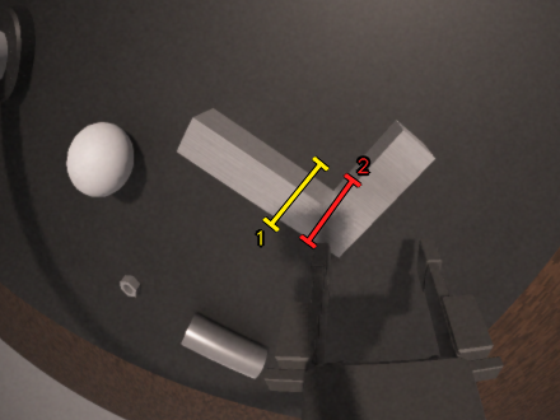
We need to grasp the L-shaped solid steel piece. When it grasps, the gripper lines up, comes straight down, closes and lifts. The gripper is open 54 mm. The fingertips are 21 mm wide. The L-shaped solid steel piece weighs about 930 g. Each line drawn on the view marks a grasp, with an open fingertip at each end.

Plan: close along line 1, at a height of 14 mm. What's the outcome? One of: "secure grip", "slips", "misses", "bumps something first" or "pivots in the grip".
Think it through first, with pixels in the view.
Open fingertips: (271, 224) and (320, 163)
Way in: clear.
The fingers overlap it by 14 mm from their tips.
Width at the pads: 24 mm
Once gripped, the pads press on it head-on.
Weight: about 930 g
Center of mass: (308, 179), 14 mm horizontally from the middle of where it's gripped
The pads can hold that.
Answer: secure grip
